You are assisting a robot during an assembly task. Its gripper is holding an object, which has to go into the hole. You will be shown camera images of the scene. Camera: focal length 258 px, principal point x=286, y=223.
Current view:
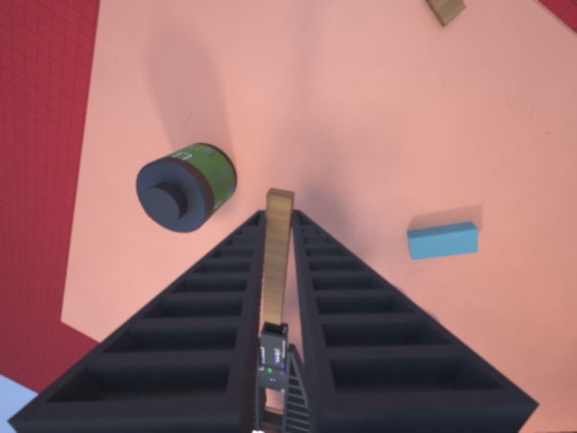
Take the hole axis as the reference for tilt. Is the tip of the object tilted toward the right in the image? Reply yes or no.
no
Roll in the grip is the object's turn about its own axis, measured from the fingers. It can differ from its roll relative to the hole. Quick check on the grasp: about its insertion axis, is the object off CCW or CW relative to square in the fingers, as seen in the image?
CW
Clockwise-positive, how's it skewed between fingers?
+15°
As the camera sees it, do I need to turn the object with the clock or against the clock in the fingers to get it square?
against
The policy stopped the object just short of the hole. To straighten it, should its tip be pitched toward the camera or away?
Its tip should be pitched toward the camera.
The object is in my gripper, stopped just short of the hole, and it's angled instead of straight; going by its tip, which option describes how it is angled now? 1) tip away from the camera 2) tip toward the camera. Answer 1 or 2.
1
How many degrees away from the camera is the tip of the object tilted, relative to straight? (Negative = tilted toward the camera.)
5°
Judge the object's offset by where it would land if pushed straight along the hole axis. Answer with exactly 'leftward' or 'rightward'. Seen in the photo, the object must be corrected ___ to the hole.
rightward
